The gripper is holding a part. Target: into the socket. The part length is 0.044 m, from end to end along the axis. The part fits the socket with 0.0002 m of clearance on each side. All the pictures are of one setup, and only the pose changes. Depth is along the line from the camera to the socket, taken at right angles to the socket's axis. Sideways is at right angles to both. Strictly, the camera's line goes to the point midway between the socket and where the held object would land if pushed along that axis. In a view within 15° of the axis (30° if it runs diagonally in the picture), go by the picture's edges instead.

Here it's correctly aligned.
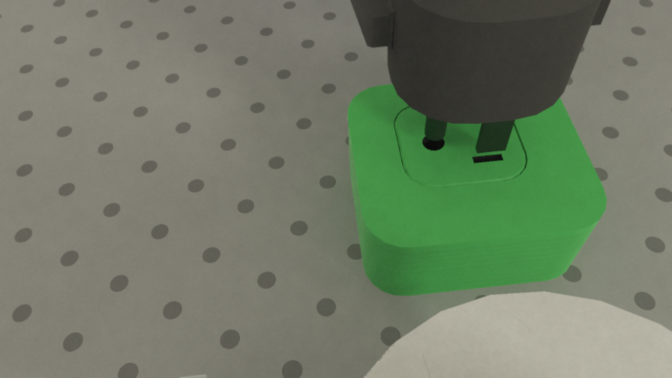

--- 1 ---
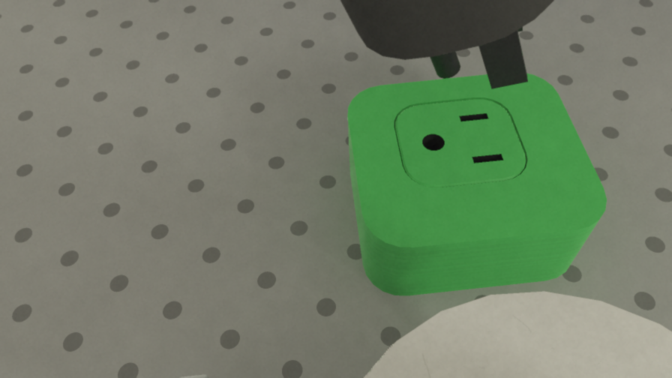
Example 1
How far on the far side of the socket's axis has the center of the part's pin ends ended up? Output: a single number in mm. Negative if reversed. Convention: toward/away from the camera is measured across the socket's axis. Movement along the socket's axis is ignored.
-2.9
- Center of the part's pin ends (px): [479, 64]
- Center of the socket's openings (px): [458, 139]
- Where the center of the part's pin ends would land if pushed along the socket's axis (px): [461, 149]
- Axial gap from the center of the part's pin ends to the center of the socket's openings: 25.3 mm

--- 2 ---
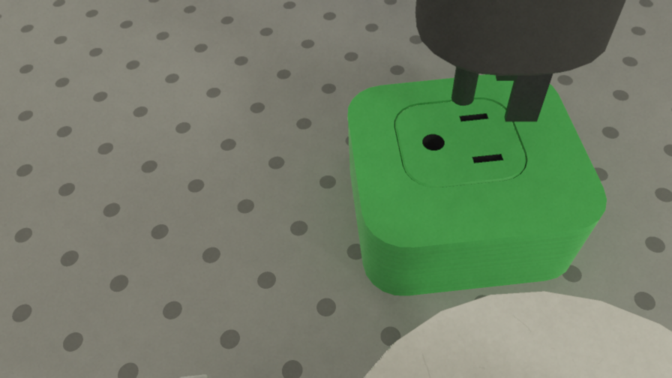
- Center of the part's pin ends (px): [490, 99]
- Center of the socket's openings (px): [458, 139]
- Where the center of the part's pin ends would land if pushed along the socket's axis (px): [480, 139]
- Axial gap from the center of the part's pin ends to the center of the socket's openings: 12.7 mm

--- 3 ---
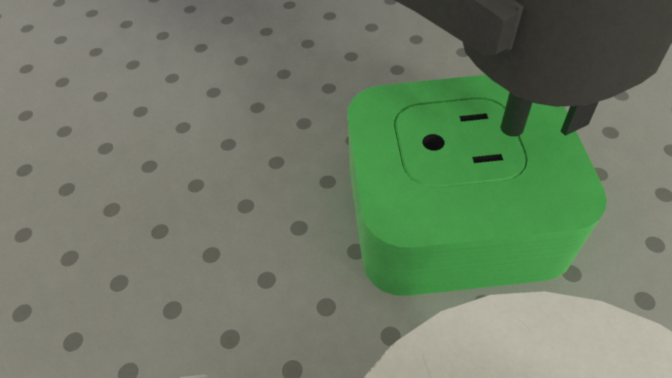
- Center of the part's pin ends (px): [533, 119]
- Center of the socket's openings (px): [458, 139]
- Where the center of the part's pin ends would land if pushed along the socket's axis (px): [523, 149]
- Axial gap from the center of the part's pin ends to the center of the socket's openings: 9.7 mm

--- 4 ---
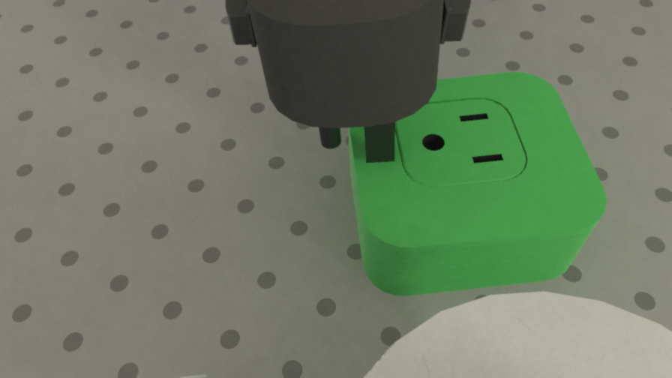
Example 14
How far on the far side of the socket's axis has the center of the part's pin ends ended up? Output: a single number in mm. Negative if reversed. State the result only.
-3.9
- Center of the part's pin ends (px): [356, 141]
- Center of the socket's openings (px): [458, 139]
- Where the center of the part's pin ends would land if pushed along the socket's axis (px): [356, 144]
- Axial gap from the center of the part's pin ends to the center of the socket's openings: 1.0 mm

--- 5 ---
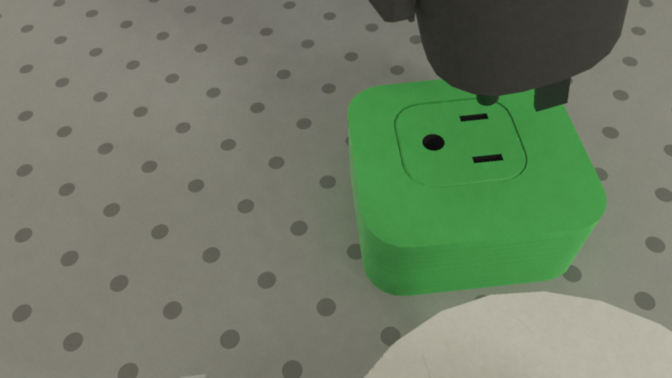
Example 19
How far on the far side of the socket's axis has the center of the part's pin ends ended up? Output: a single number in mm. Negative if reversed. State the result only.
5.3
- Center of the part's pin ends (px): [515, 90]
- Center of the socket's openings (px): [458, 139]
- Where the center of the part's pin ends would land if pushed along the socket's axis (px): [502, 131]
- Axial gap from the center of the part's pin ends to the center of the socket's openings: 13.2 mm

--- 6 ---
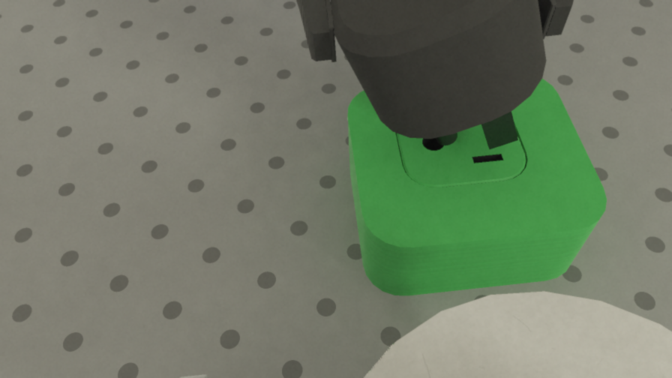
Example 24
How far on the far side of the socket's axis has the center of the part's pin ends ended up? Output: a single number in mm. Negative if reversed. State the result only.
1.1
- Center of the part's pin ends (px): [472, 129]
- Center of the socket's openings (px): [458, 139]
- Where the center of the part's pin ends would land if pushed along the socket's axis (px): [470, 138]
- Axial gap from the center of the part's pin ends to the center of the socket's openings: 2.9 mm

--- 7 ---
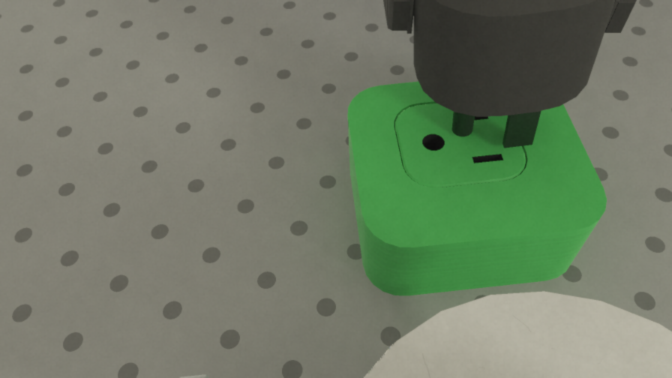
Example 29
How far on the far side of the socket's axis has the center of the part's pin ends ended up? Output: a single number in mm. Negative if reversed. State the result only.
4.8
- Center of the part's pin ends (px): [487, 127]
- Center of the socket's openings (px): [458, 139]
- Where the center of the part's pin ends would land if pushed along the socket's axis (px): [487, 129]
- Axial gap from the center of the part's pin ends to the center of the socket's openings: 0.7 mm
